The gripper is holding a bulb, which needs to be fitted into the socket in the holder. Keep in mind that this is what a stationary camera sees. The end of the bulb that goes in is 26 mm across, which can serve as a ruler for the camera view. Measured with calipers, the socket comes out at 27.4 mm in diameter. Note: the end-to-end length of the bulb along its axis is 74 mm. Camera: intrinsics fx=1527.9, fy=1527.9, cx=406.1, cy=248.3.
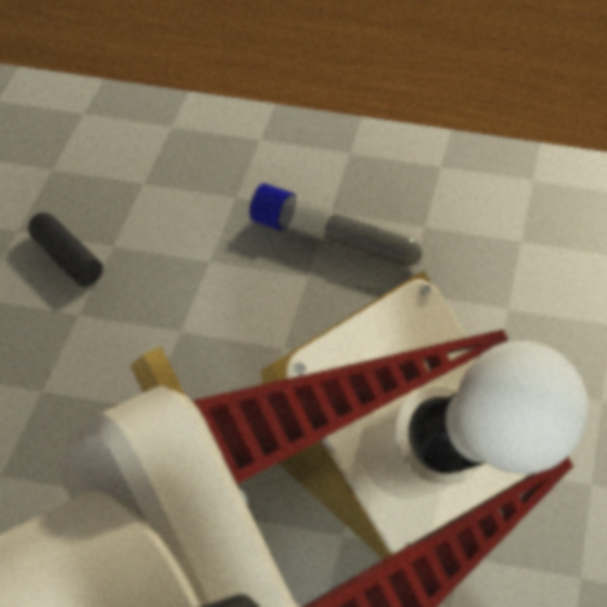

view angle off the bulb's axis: 29 degrees
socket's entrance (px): (443, 435)
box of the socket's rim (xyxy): [407, 396, 477, 474]
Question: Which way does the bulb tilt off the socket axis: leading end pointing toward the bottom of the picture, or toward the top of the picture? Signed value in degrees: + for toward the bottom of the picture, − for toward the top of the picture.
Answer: 0
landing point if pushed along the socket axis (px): (443, 439)
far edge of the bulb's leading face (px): (473, 427)
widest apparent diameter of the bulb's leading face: 68 px
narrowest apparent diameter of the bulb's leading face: 59 px
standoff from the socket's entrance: 2.3 mm
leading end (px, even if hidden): (446, 438)
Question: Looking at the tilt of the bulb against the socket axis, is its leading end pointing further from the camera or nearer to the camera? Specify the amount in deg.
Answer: further, 1 degree
